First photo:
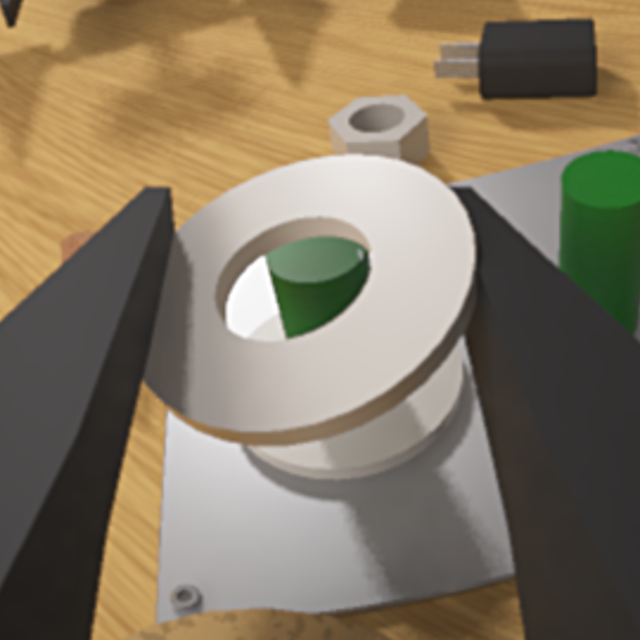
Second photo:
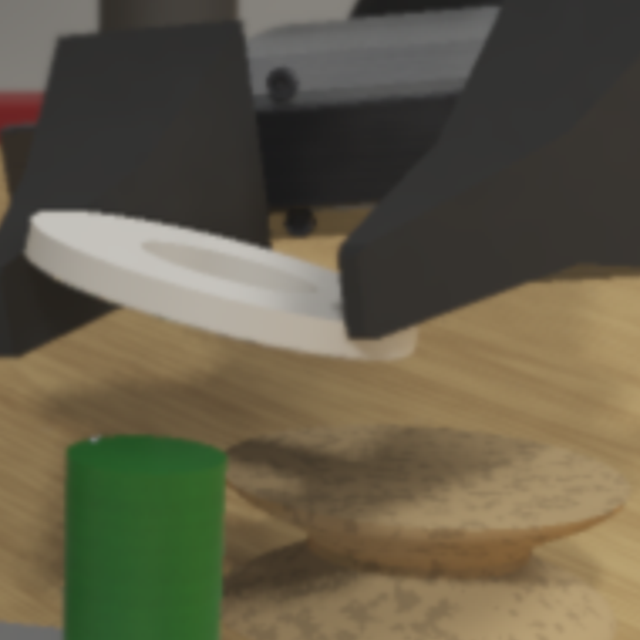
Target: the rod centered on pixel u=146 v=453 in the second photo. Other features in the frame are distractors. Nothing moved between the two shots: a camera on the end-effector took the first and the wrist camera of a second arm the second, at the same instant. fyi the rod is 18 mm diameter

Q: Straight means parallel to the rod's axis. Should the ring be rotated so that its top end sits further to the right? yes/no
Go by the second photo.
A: no

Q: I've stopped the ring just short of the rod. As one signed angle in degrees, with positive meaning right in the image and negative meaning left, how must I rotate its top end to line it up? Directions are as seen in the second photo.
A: -11°

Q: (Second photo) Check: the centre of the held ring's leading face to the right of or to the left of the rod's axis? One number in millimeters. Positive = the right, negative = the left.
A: 8.1

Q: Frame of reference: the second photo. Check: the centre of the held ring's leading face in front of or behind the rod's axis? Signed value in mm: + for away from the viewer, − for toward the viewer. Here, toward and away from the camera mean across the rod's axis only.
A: 24.2

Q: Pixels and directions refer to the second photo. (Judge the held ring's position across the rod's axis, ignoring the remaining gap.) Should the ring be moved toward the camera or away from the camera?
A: toward the camera

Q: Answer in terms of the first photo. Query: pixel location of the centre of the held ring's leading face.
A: (302, 294)

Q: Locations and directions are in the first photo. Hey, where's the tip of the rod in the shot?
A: (315, 246)

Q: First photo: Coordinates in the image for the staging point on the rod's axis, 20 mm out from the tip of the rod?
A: (295, 151)

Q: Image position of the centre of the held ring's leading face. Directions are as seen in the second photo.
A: (221, 300)

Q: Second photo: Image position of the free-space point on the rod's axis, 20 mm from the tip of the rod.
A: (151, 274)

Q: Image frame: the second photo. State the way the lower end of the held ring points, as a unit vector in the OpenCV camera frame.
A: [-0.26, 0.92, 0.30]

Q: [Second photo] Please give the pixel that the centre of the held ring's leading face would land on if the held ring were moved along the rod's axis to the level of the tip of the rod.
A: (217, 408)

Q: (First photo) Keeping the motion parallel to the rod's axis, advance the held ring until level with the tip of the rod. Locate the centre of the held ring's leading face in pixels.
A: (317, 356)
